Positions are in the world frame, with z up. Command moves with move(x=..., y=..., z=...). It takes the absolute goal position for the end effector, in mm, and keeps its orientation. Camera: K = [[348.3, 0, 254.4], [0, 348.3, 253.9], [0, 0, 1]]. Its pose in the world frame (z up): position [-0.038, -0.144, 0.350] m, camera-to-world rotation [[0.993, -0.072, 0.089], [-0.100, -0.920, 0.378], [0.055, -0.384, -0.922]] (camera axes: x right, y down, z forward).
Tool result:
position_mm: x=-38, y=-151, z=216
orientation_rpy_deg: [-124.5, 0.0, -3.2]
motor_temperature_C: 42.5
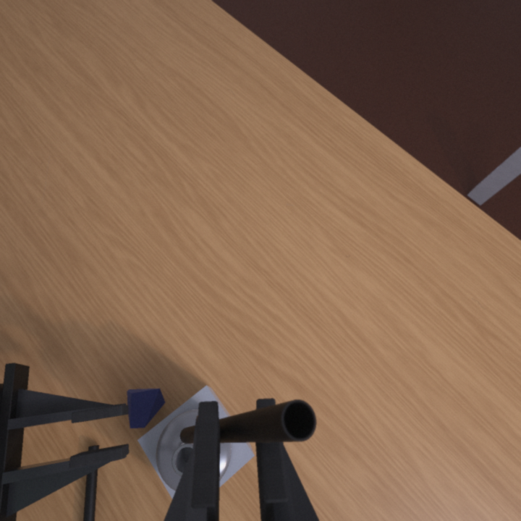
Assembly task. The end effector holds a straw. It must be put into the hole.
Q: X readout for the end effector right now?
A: -38
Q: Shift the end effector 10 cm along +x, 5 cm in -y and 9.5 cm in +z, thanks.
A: move(x=62, y=-201, z=311)
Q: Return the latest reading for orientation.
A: [-124.5, 0.0, -3.2]
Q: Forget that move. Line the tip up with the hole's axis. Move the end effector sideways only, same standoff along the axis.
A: move(x=-39, y=-164, z=216)
